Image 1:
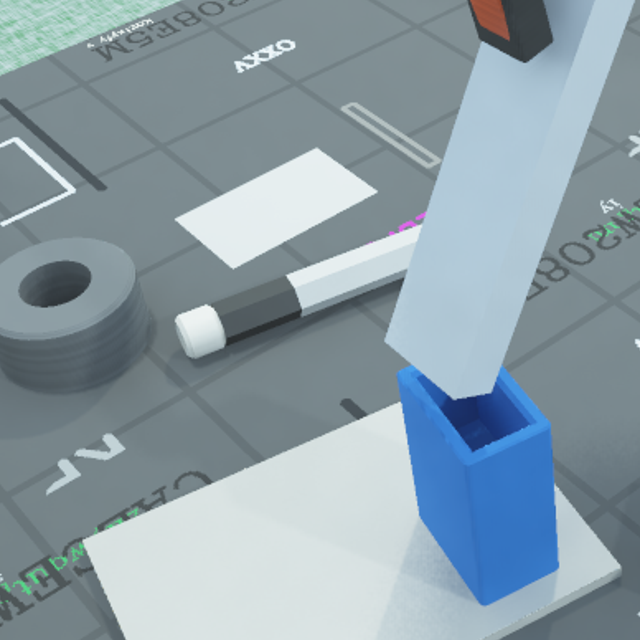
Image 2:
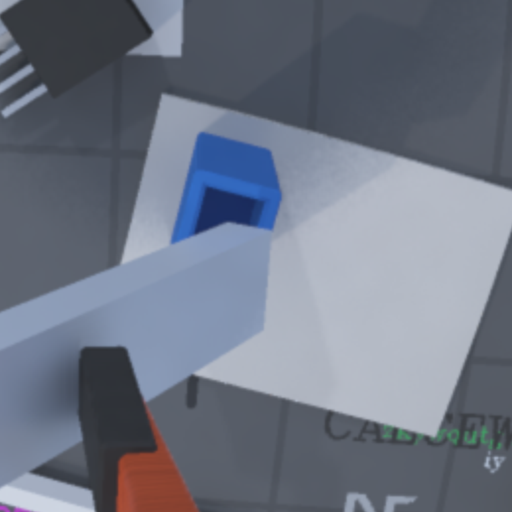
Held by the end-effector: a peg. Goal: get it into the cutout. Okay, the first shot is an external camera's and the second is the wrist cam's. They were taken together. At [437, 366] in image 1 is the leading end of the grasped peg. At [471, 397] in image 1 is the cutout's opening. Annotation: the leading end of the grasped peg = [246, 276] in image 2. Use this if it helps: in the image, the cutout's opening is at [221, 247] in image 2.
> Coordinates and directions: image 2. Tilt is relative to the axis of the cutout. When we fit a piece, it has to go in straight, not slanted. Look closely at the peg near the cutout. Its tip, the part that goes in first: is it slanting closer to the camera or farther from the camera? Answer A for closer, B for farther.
B
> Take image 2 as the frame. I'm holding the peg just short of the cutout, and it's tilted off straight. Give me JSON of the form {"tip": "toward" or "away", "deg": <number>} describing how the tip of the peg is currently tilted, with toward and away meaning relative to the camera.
{"tip": "away", "deg": 5}
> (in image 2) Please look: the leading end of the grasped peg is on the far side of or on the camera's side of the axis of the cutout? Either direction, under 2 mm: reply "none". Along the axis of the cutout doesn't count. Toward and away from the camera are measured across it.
far side
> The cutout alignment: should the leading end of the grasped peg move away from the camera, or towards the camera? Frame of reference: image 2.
towards
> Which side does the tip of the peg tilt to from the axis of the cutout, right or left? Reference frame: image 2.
right
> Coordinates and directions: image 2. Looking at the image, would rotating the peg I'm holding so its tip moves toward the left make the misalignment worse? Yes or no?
No
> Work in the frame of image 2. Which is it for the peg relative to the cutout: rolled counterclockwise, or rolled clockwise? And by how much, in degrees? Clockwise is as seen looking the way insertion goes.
12 degrees counterclockwise
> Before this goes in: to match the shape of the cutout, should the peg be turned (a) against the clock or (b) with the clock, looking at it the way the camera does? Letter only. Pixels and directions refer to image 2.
b
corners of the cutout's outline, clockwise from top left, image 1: [415, 374], [471, 349], [530, 421], [472, 448]
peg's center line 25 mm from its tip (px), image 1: [483, 233]
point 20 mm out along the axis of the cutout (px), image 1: [462, 310]
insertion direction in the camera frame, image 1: [0.03, 0.74, 0.67]
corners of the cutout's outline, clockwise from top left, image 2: [206, 187], [265, 202], [235, 306], [178, 291]
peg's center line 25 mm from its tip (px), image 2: [177, 310]
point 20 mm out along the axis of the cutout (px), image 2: [221, 282]
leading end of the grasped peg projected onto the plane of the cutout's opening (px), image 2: [244, 261]
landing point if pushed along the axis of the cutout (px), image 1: [442, 403]
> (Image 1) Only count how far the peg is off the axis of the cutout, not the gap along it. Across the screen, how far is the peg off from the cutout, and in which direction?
5 mm to the left
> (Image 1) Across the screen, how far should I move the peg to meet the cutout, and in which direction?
5 mm to the right
